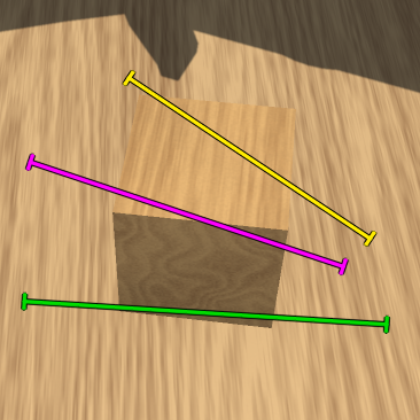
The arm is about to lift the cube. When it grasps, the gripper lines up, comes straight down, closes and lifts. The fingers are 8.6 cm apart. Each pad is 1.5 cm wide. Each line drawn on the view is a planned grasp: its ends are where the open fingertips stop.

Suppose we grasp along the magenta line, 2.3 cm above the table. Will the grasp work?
Yes
